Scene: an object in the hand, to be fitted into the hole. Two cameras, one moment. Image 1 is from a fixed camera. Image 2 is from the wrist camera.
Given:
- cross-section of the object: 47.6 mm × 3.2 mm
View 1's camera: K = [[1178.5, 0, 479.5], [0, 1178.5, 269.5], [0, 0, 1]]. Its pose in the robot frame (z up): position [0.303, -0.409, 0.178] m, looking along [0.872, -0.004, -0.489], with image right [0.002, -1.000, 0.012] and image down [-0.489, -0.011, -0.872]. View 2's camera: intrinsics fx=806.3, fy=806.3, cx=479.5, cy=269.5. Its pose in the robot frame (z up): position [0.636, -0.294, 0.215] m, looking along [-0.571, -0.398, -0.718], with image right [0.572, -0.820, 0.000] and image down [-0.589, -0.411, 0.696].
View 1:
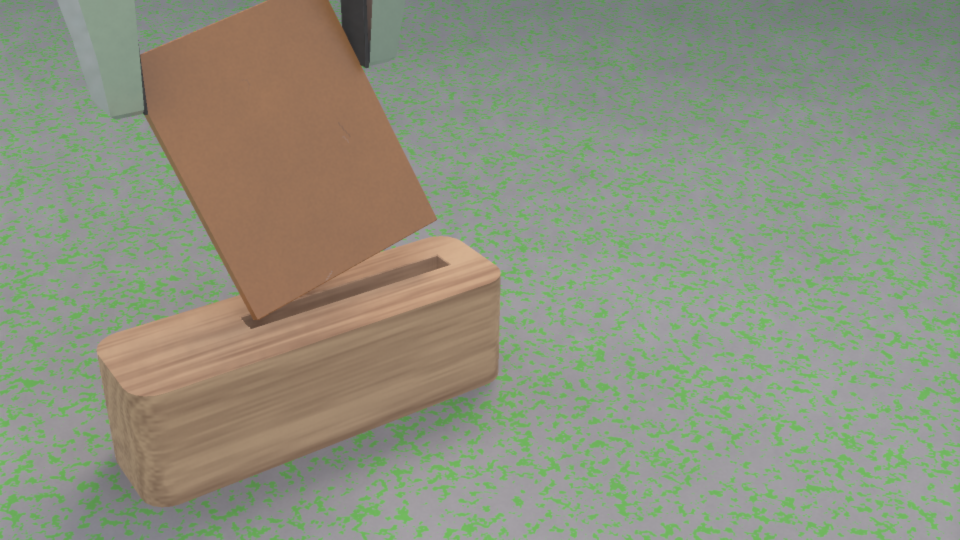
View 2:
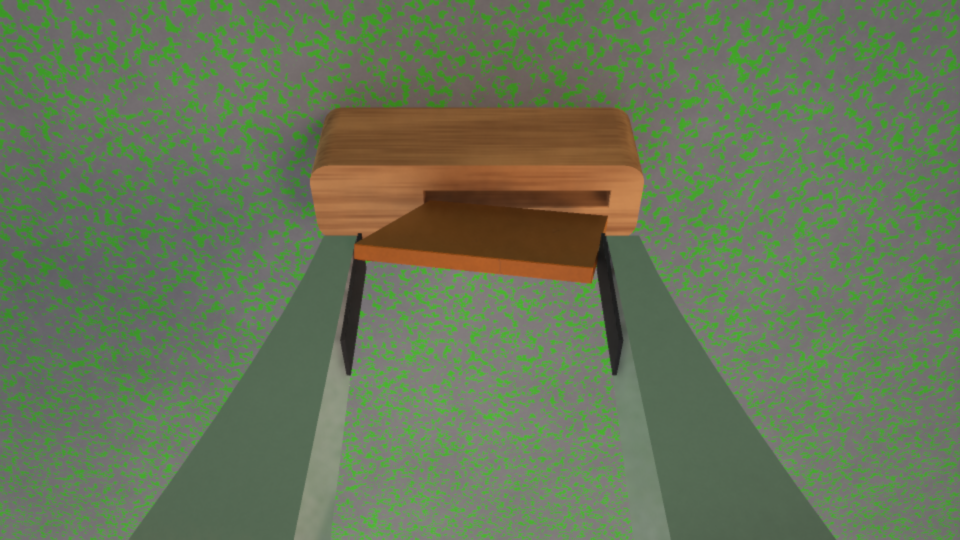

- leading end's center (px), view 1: (348,268)
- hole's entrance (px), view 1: (349,289)
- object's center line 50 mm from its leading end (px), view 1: (241,60)
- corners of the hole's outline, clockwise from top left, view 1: (240,316), (437,254), (450,264), (251,328)
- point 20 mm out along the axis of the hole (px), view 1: (345,208)
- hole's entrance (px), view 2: (516,199)
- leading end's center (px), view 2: (517,213)
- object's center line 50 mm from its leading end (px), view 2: (479,253)
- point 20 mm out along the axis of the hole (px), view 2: (519,249)
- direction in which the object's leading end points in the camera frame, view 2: [0.20, -0.23, 0.95]
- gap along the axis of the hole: 6 mm
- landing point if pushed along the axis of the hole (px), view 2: (516,200)
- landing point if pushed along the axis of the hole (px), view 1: (349,290)
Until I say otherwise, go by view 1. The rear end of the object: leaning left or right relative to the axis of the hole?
left
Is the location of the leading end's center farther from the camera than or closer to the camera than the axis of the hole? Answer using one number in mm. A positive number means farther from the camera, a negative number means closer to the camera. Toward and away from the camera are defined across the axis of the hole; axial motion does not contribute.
0
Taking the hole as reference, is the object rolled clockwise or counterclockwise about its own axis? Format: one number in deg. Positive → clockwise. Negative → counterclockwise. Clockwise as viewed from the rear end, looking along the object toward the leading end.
0.0
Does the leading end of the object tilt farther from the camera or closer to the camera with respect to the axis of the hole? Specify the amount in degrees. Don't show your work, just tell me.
closer, 22.3°
